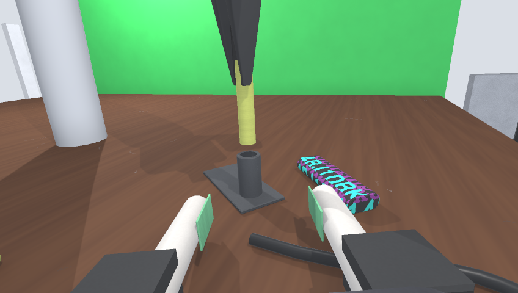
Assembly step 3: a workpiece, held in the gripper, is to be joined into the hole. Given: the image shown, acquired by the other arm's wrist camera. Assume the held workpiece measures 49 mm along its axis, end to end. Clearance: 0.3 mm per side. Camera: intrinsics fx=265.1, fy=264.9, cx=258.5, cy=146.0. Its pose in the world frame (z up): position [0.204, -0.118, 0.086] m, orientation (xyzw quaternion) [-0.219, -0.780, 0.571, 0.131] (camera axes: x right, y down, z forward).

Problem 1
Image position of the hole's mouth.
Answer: (248, 154)

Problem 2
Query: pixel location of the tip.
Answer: (247, 142)

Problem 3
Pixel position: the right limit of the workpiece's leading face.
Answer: (255, 142)

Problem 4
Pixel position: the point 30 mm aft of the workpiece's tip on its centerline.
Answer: (245, 93)

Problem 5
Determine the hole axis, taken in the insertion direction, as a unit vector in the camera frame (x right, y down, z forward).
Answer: [0.05, 0.95, 0.31]

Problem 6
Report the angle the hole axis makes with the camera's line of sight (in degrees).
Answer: 70 degrees

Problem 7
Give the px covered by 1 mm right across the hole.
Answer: 1.6

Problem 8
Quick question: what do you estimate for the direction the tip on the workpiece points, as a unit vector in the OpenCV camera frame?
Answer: [0.04, 0.96, 0.28]

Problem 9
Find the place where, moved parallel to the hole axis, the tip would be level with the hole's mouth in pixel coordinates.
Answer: (248, 154)

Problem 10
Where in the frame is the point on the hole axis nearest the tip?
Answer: (247, 142)

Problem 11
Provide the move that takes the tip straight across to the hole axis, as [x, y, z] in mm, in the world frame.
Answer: [0.0, -0.1, 0.0]

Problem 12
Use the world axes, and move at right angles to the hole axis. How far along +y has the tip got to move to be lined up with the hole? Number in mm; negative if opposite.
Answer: 0

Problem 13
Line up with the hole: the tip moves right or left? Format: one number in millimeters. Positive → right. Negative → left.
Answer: 0

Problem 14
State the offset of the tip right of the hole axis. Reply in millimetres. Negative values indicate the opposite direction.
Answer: 0

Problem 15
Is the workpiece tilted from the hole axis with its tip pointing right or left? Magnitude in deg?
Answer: 0 degrees

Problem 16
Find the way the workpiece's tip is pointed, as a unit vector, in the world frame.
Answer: [0.02, 0.03, -1.00]
